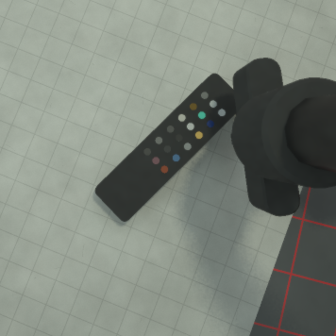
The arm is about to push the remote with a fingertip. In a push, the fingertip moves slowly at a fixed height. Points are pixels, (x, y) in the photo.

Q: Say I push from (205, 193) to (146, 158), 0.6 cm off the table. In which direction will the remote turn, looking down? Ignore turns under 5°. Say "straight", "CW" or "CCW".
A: CW
